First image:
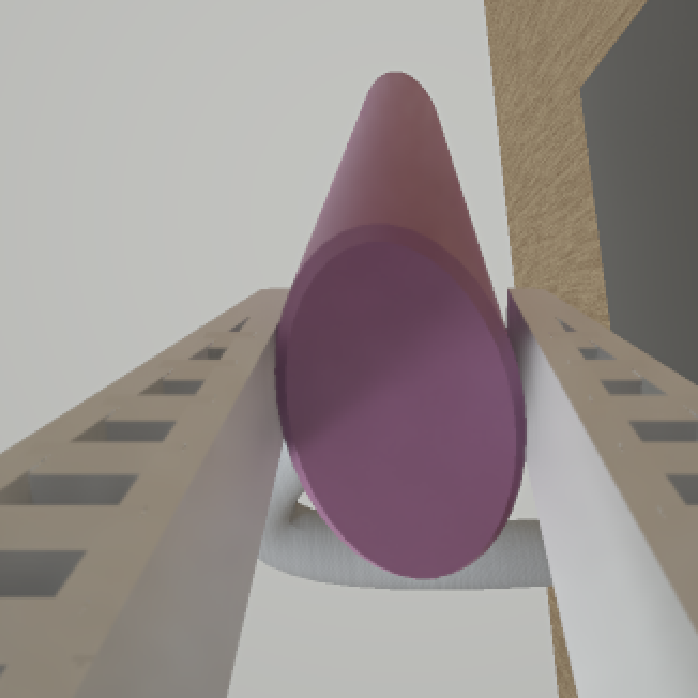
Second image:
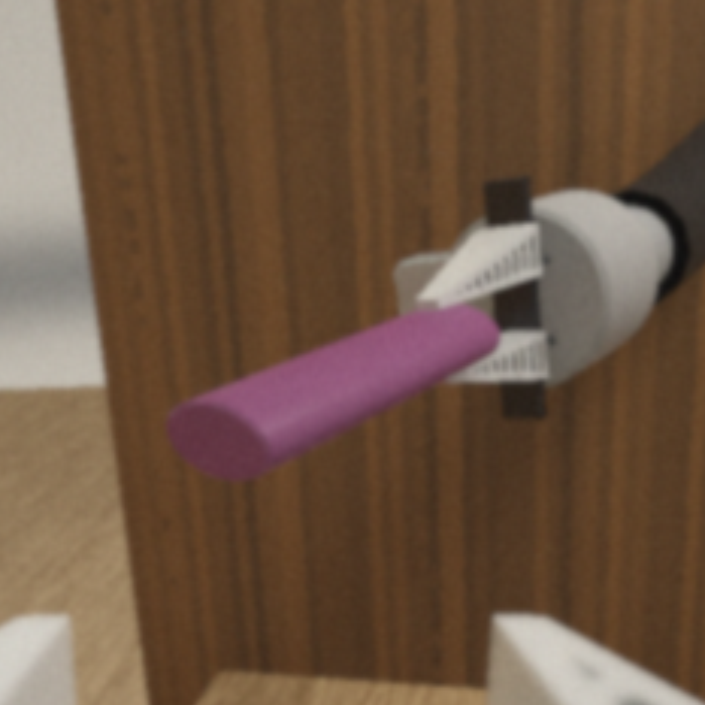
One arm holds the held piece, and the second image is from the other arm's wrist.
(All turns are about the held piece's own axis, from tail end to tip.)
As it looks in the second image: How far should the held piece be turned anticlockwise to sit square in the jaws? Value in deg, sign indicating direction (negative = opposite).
10
